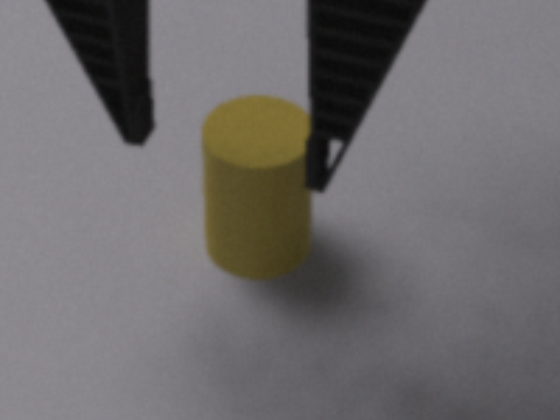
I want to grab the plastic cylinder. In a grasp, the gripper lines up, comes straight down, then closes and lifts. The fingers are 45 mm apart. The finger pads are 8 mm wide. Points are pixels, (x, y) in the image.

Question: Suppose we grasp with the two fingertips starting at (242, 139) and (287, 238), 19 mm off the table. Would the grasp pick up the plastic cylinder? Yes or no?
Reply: Yes
